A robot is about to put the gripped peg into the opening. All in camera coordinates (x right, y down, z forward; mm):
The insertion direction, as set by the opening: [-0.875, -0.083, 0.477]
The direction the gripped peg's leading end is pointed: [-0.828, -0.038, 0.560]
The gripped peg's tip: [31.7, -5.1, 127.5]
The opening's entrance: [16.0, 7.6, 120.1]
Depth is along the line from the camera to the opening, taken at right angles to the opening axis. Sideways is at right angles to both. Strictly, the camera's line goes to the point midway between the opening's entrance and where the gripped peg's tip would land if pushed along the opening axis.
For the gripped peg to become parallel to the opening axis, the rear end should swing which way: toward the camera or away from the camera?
away

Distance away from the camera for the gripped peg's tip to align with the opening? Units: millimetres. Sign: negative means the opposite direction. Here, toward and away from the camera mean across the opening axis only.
-13

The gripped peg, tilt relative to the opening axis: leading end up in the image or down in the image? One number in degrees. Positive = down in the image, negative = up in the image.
2

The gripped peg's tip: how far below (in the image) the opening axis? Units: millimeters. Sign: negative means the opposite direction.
-14
